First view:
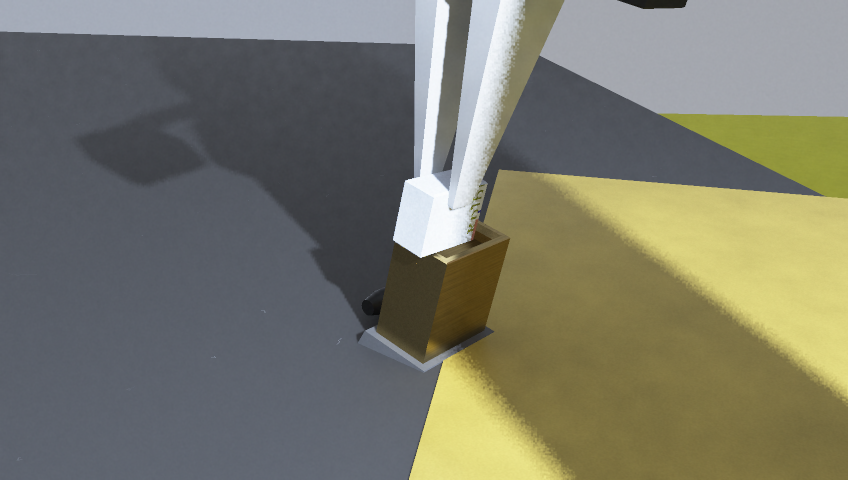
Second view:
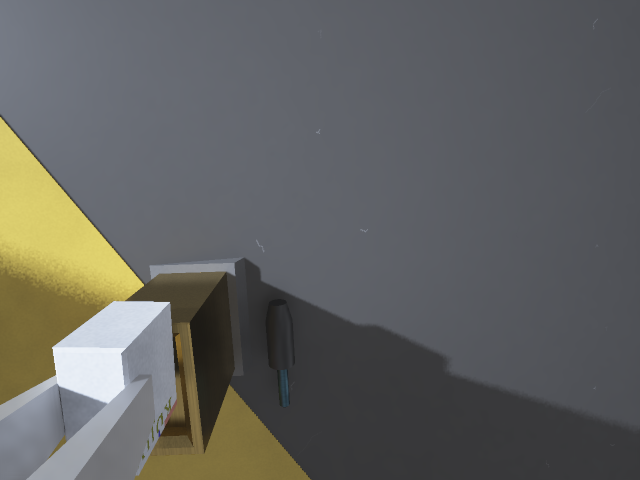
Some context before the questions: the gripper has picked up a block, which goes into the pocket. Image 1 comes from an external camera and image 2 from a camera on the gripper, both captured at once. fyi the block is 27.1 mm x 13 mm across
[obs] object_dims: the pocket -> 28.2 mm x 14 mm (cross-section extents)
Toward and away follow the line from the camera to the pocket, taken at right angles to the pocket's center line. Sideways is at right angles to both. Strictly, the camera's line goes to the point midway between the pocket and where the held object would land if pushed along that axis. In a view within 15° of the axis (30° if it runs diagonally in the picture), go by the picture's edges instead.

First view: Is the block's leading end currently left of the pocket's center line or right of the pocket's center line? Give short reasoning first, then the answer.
Leading end at (433, 241), pocket at (455, 235)
Gap along the axis ≈ 0.2 mm
Pushed straight in, it lands at (433, 241)
Its miss has a component of 19.5 px left
Scale that way ≈ 2.88 px/mm
Offset = 19.5 / 2.88 = 6.8 mm
Answer: left
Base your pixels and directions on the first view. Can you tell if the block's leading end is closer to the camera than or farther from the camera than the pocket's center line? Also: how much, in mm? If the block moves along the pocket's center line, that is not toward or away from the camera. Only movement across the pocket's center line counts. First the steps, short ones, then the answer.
The first view: leading end at (433, 241), pocket at (455, 235)
The second view: leading end at (147, 353), pocket at (150, 393)
Let g be the gap along the axis, d the offset away from the first view's camera, and s the offset to the right in the first view
s ≈ -6.8 mm
In the first view it looks -3.8 mm out along the axis: 0.9 g + 0.44 d + 0.01 s = -3.8
In the second view it looks -6.0 mm across the axis (right is positive): 0.94 d - 0.35 s = -6.0
Solving: g = 0.2 mm, d = -8.9 mm
Answer: closer, 8.9 mm
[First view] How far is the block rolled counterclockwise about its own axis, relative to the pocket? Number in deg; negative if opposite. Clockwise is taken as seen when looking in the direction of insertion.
-3
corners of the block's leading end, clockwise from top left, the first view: (395, 242), (445, 226), (470, 241), (420, 258)
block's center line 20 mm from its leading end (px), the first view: (445, 189)
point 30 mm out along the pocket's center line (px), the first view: (474, 157)
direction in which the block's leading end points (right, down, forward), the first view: [-0.20, 0.87, 0.46]
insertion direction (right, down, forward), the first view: [-0.20, 0.87, 0.46]
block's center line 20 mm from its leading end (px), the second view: (104, 405)
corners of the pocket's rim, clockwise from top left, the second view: (113, 343), (172, 340), (184, 440), (130, 443)
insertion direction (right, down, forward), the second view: [-0.02, -0.22, 0.97]
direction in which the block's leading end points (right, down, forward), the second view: [-0.02, -0.22, 0.97]
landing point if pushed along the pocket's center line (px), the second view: (147, 352)
